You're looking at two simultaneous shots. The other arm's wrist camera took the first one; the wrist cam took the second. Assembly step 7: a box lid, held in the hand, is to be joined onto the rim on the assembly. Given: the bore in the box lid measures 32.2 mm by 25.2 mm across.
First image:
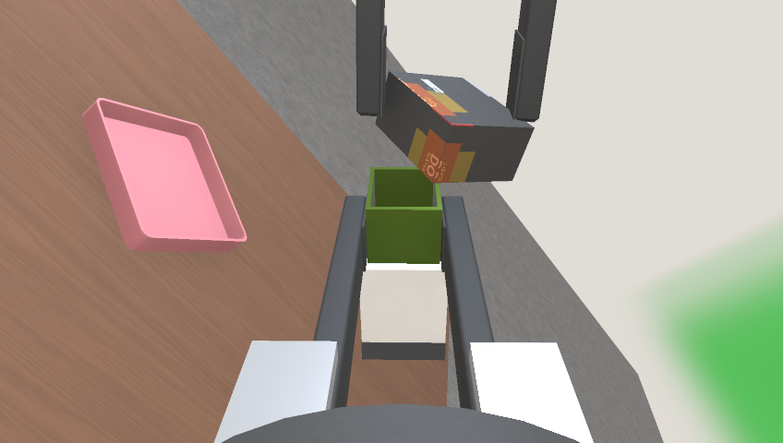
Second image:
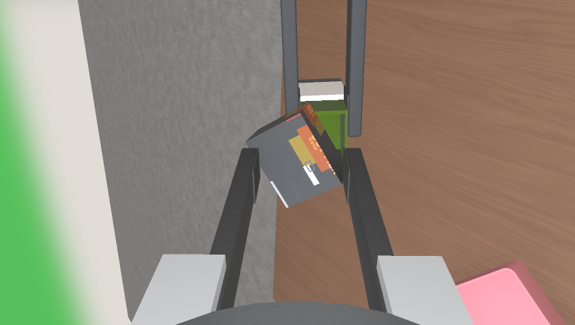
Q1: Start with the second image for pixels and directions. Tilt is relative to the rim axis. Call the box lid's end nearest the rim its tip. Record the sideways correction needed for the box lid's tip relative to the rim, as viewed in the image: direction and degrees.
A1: Left, 14.9°
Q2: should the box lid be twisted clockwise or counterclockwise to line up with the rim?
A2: clockwise
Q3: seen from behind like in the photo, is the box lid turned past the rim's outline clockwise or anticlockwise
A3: anticlockwise
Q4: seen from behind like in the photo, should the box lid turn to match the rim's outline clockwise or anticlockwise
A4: clockwise
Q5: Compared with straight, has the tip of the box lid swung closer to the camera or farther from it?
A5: farther
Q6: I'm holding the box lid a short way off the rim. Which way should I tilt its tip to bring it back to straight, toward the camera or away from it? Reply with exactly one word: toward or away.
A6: toward
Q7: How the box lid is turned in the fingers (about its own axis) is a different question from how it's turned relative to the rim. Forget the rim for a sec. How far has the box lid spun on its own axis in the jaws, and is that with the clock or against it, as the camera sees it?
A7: 31.1 degrees against the clock
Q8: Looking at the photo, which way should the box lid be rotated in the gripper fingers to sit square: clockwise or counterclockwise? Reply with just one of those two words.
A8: clockwise
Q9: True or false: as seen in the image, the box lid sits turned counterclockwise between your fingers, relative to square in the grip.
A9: True
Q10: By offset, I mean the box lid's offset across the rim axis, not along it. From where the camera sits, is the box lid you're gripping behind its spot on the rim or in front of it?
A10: In front
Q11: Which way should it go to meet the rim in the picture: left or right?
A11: Right
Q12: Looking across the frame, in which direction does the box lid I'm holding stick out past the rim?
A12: To the left.
